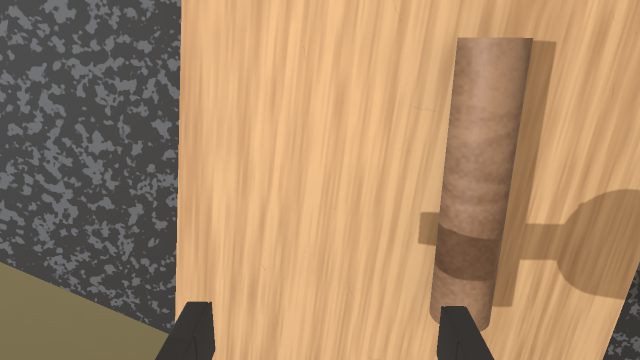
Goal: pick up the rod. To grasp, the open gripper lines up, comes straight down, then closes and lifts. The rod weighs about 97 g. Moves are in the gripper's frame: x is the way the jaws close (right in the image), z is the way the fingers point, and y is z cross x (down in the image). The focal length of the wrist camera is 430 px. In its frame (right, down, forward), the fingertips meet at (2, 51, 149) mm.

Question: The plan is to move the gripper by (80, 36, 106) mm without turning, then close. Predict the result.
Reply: It's held firmly, and lifts cleanly.
